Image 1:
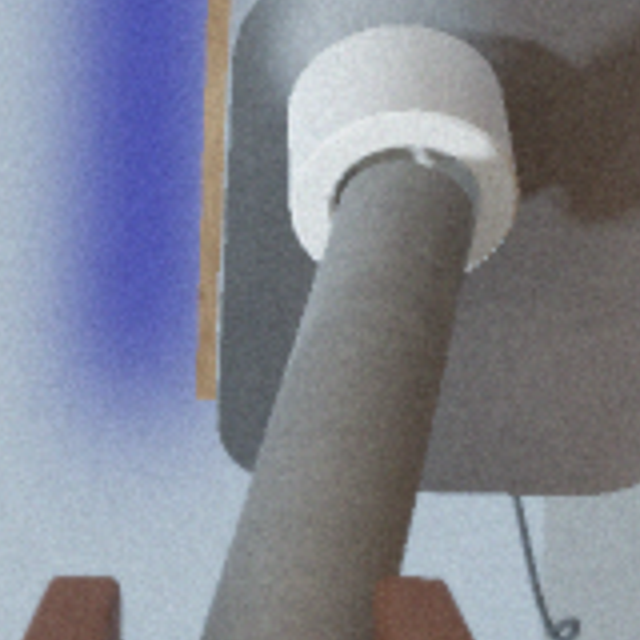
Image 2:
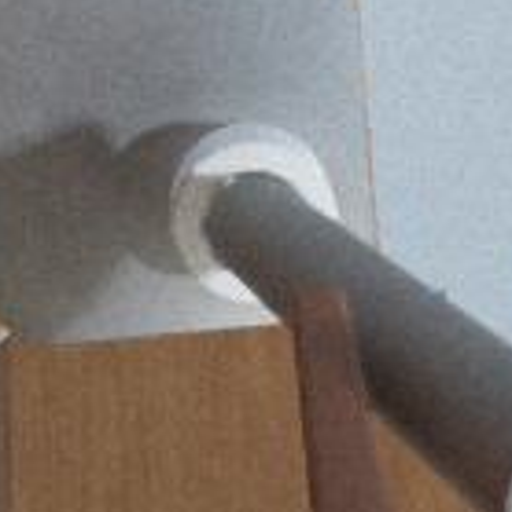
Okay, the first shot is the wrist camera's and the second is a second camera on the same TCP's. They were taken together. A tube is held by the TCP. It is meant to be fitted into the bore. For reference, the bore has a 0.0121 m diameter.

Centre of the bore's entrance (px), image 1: [404, 206]
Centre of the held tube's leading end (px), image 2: [254, 225]
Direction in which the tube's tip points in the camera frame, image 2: [-0.24, -0.10, 0.96]
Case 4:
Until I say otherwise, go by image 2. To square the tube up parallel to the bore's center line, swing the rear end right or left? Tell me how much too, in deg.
13° left
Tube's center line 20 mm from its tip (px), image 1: [365, 371]
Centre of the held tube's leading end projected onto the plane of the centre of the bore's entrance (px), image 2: [253, 222]
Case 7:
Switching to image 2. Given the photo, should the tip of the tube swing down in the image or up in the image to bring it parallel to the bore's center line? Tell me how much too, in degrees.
1° down
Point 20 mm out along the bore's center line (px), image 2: [263, 265]
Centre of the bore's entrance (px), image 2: [254, 222]
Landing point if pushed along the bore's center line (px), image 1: [405, 206]
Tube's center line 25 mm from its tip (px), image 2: [322, 282]
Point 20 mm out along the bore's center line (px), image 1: [422, 370]
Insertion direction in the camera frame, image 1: [0.00, -0.68, 0.74]
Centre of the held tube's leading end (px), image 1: [406, 217]
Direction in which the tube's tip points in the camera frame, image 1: [0.23, -0.63, 0.74]
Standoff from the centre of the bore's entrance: 1.5 mm
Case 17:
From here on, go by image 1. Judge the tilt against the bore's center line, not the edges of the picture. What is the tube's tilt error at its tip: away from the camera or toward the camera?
The tip is off by 4° away from the camera.
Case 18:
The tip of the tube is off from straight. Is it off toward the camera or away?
away
